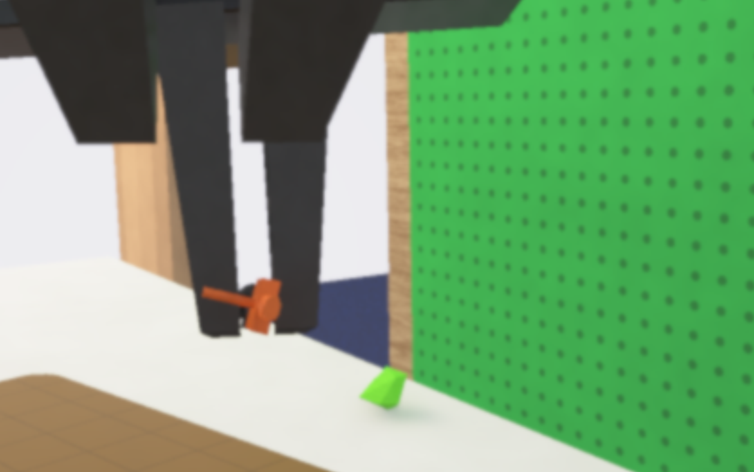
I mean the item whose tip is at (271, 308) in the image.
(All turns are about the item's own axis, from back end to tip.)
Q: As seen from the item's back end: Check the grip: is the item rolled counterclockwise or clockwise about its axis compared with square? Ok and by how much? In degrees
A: 16° counterclockwise
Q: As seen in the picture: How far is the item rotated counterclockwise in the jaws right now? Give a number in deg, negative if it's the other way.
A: -16
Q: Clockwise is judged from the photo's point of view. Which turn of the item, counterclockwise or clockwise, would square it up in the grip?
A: Counterclockwise
